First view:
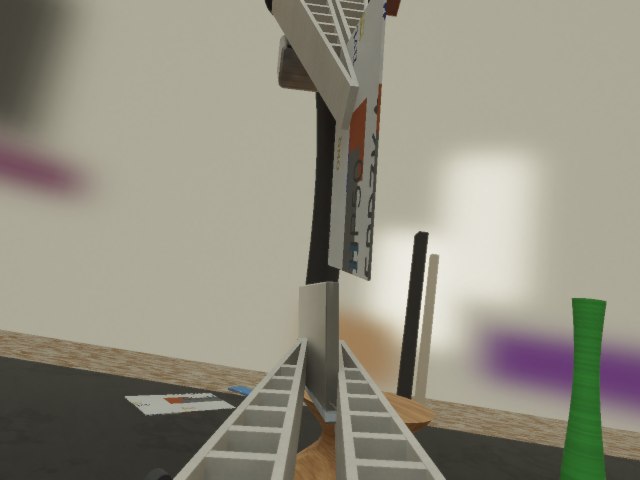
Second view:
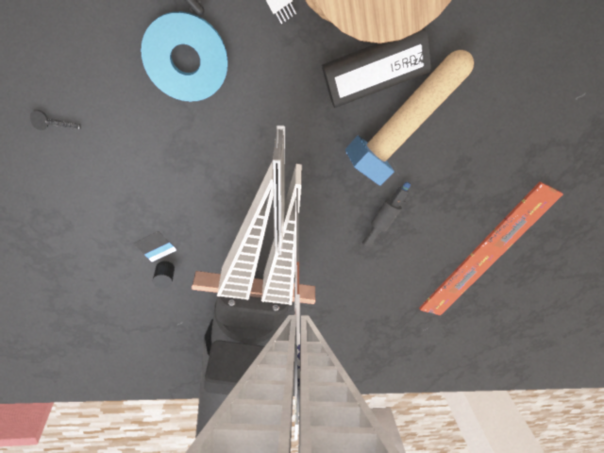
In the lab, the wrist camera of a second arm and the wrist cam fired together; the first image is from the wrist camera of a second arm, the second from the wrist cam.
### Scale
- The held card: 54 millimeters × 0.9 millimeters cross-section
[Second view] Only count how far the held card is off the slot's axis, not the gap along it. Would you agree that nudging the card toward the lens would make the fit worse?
No
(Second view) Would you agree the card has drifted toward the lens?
No
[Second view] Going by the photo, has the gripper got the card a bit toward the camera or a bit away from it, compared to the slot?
A bit away from the camera, 6.5 mm.
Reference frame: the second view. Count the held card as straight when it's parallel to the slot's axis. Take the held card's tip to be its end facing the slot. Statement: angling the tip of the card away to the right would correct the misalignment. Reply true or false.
true
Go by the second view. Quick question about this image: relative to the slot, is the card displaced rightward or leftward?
It's displaced rightward.
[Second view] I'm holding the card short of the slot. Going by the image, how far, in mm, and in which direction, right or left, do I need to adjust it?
9.6 mm, left
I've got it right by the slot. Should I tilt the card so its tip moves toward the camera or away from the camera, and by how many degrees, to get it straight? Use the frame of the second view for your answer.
Tip away from the camera, 9°
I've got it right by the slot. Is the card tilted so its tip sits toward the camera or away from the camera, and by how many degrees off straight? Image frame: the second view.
Tip toward the camera, 9°
